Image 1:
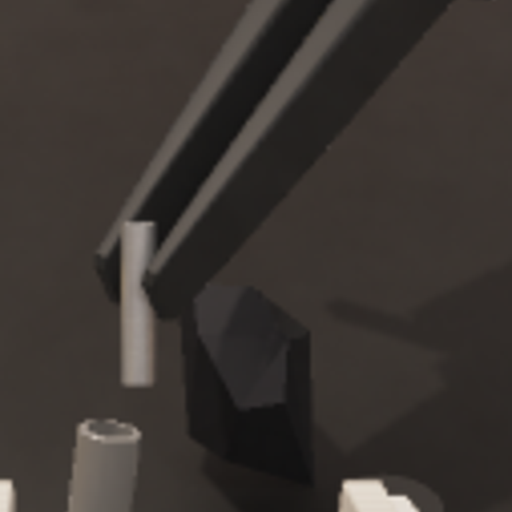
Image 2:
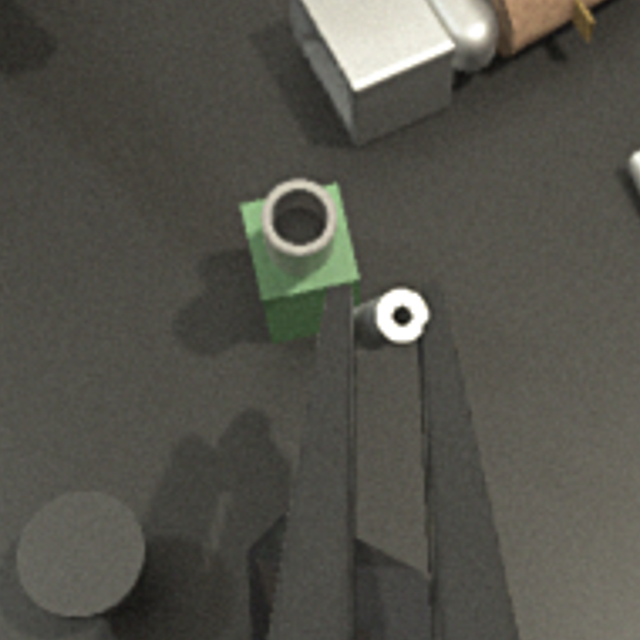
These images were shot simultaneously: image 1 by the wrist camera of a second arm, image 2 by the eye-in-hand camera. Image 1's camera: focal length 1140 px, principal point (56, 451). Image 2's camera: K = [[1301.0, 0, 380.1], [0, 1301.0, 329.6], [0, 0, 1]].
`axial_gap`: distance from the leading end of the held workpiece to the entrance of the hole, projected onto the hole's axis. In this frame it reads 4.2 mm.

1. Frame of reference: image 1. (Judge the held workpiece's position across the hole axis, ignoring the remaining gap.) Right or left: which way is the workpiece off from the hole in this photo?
It's off to the right.

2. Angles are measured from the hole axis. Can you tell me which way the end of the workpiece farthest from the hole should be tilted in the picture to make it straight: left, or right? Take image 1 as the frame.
Right

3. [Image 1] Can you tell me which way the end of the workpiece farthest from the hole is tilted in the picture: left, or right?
Left

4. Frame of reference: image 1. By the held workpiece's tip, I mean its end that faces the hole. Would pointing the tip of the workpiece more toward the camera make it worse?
Yes

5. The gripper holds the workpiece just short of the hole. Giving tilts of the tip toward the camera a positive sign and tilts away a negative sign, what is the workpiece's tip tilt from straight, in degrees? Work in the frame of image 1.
+5.9°

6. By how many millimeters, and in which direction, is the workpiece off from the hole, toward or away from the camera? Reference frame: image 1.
19.2 mm away from the camera

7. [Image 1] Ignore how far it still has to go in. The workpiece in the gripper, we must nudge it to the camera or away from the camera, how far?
To the camera, 19.2 mm.
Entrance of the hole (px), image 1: (110, 429)
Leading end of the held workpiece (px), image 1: (137, 382)
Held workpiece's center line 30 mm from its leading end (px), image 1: (138, 224)
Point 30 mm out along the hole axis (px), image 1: (132, 262)
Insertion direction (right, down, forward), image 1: [-0.11, 0.94, 0.32]
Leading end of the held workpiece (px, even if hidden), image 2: (352, 333)
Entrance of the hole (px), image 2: (299, 217)
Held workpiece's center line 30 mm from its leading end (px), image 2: (401, 315)
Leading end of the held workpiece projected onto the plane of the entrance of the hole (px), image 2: (351, 336)
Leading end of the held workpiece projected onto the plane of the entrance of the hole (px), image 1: (134, 403)

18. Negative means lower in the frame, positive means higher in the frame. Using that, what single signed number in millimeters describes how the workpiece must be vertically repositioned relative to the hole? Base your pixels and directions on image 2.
+17.9 mm

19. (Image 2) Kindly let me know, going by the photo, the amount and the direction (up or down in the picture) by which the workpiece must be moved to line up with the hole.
Up, 17.9 mm
